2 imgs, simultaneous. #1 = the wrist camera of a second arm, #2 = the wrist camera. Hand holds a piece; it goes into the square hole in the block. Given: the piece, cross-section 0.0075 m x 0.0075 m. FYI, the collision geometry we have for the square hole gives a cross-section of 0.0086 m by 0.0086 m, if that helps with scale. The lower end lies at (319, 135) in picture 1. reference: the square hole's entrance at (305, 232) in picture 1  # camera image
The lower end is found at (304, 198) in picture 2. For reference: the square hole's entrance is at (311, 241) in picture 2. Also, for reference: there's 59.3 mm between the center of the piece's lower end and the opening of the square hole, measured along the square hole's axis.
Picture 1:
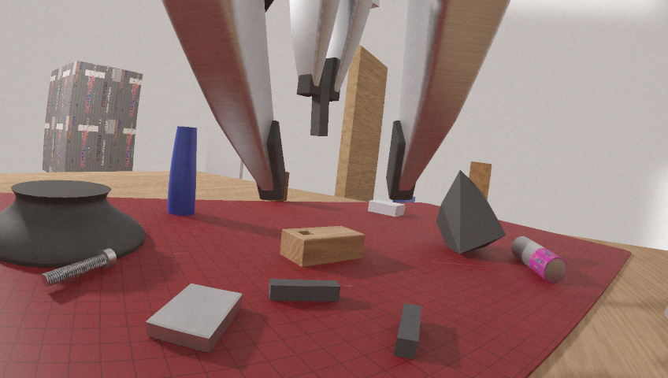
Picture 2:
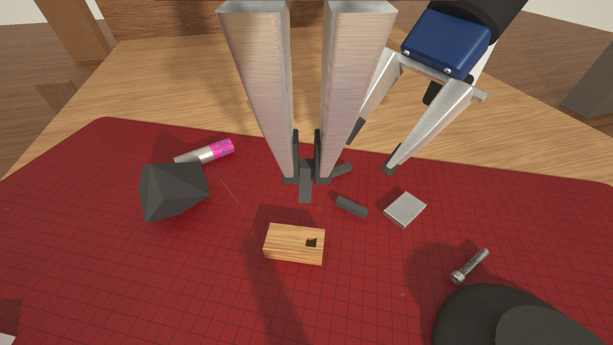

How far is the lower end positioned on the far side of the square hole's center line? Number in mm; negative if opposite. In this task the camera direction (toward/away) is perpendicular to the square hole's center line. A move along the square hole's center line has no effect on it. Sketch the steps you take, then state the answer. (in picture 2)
Picture 2: lower end at (304, 198), square hole at (311, 241)
Picture 1: lower end at (319, 135), square hole at (305, 232)
Let g be the gap along the axis, d the offset away from picture 2's camera, and s the offset to the right in picture 2
s ≈ -4.8 mm
In picture 2 it looks 26.1 mm out along the axis: 0.48 g + 0.88 d + 0.02 s = 26.1
In picture 1 it looks 58.8 mm out along the axis: 0.97 g - 0.17 d - 0.16 s = 58.8
Solving: g = 59.4 mm, d = -2.6 mm
Answer: -2.6
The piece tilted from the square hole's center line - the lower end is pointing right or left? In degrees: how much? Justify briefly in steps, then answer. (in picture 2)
Lower end at (304, 198)
30 mm back along its center line: (306, 165)
If it were straight, that would be at (304, 162)
The difference has a component of 2.4 px right
At about 1.86 px/mm, that's 2.4 / 1.86 = 1.3 mm
Its back end leans asin(1.3 / 30) = 2° that way, so its lower end points left
Answer: left, 2°
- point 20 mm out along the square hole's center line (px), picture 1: (309, 200)
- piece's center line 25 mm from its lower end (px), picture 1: (320, 95)
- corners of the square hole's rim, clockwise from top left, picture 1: (296, 231), (307, 230), (315, 234), (304, 234)
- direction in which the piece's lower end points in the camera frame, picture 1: [-0.04, 1.00, 0.08]
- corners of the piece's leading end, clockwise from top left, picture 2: (298, 193), (310, 193), (310, 203), (298, 202)
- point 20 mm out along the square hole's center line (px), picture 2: (311, 228)
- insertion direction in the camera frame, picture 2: [0.00, 0.71, 0.71]
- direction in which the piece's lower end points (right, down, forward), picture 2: [-0.04, 0.67, 0.74]
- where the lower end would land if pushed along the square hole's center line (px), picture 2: (305, 244)
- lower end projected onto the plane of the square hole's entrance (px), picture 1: (308, 230)
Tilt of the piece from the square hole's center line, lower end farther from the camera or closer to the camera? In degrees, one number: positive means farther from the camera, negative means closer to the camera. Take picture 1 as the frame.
-1
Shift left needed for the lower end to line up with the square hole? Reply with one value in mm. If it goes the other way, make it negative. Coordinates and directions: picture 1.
1.6
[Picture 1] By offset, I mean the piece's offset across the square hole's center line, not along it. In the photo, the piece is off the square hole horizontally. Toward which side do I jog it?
The left side
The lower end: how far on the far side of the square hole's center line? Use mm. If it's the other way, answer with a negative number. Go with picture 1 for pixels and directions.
5.3
